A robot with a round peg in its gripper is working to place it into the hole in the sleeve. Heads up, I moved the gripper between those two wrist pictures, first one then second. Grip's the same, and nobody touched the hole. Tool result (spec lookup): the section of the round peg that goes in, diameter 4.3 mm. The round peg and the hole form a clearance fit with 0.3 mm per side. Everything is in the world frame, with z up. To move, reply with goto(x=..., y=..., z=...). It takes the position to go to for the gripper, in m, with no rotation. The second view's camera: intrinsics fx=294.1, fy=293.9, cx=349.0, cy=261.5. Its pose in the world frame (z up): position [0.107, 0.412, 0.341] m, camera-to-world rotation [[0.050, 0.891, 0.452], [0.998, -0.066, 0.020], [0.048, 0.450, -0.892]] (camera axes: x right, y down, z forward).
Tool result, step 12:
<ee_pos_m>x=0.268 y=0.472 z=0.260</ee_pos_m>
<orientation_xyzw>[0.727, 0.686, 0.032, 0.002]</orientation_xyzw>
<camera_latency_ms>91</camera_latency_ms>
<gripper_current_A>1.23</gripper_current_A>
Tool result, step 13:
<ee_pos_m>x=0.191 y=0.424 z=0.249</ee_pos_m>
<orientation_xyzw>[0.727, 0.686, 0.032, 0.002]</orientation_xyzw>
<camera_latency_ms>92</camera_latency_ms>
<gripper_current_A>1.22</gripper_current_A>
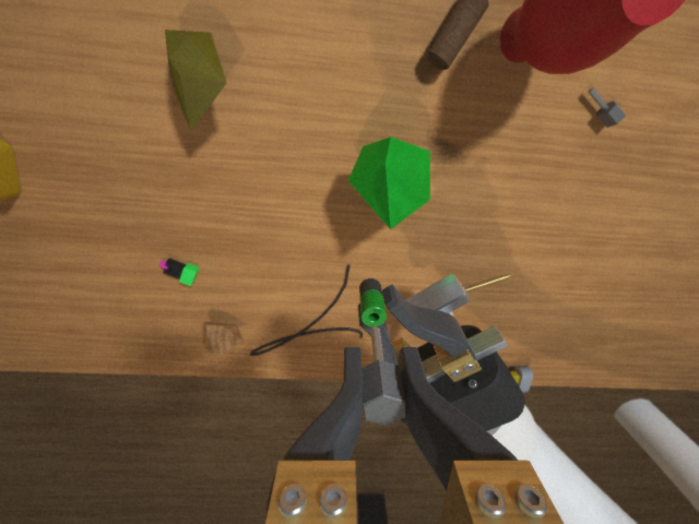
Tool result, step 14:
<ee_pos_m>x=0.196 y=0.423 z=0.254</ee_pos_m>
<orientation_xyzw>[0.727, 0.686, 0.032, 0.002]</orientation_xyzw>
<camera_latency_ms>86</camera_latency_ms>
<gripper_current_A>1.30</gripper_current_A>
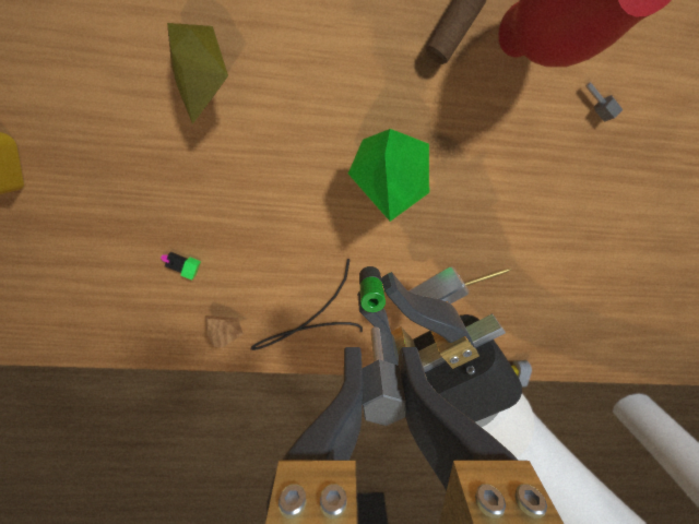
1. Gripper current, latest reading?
1.30 A
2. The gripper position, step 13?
x=0.191 y=0.424 z=0.249
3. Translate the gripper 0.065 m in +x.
goto(x=0.261, y=0.423, z=0.254)
